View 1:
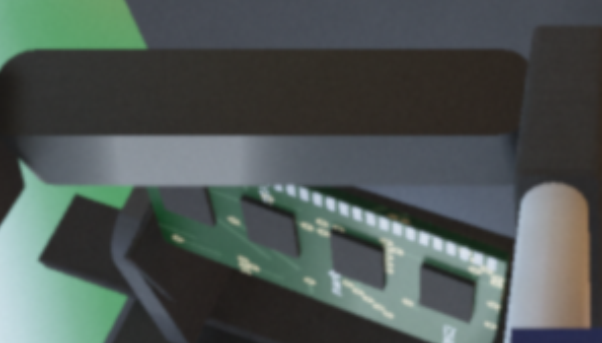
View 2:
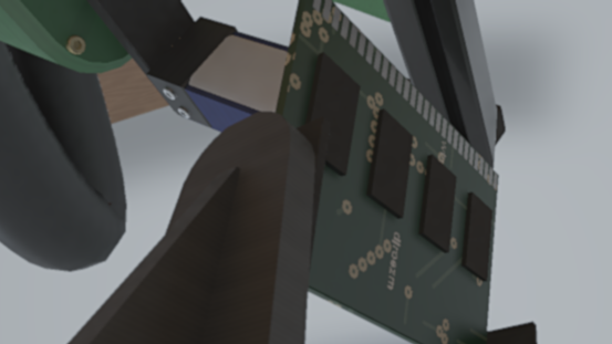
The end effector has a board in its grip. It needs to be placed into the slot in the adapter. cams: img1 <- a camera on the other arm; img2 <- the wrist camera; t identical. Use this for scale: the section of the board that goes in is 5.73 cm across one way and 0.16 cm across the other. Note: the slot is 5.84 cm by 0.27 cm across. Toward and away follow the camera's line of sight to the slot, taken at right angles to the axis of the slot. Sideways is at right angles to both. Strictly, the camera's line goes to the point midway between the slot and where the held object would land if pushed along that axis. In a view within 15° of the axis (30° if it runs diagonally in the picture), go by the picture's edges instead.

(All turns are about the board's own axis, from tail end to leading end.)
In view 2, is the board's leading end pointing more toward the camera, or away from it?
Away
